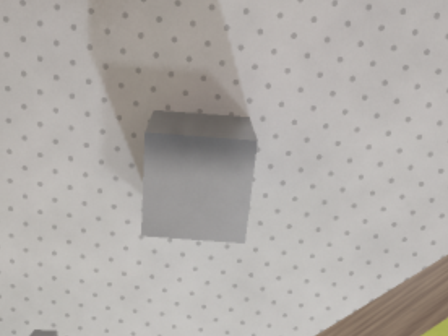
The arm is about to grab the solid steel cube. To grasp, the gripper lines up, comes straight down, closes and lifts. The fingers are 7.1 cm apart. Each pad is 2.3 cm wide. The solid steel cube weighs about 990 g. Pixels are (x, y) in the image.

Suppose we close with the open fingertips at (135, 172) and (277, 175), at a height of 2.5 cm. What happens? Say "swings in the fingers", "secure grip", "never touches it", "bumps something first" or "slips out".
secure grip
